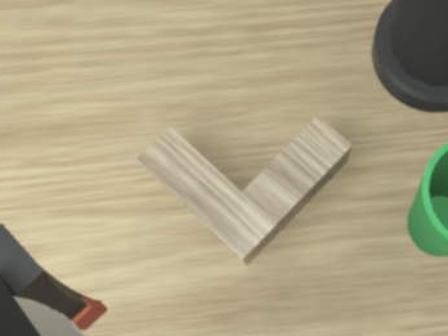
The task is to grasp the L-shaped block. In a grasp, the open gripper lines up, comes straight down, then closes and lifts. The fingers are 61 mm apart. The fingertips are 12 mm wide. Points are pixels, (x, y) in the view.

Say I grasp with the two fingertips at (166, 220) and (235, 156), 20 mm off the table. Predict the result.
It's held firmly, and lifts cleanly.
